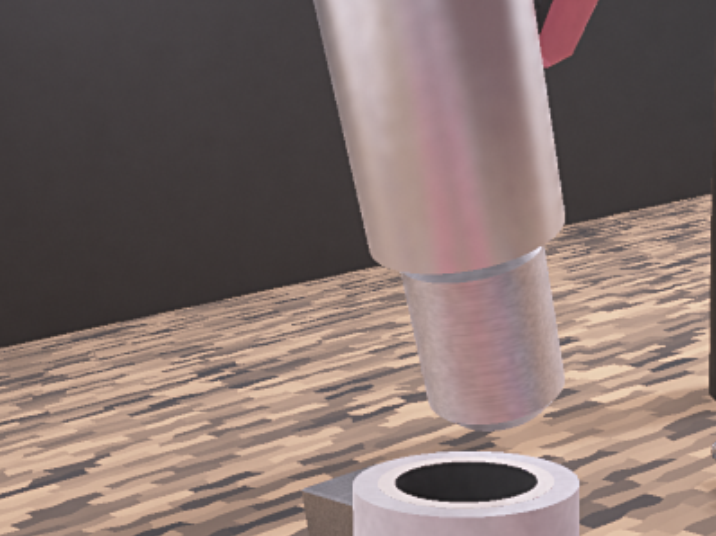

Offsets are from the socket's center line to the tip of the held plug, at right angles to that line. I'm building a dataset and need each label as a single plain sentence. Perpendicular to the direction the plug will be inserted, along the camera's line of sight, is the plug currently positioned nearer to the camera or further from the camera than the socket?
It is positioned nearer to the camera.
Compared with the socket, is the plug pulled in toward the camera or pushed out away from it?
Pulled in
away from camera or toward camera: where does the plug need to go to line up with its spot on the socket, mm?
away from camera, 1 mm
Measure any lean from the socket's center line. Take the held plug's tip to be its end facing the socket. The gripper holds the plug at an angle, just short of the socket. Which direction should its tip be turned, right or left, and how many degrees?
Left, 9 degrees
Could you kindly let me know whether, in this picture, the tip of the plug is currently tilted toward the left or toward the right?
The tip is tilted toward the right.
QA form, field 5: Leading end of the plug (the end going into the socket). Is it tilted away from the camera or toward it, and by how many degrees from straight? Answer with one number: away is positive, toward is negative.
17°
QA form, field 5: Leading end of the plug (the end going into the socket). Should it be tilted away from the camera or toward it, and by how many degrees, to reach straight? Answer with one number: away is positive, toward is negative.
-17°
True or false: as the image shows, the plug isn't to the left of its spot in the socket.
True
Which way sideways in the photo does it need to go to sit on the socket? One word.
left
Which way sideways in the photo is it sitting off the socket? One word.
right
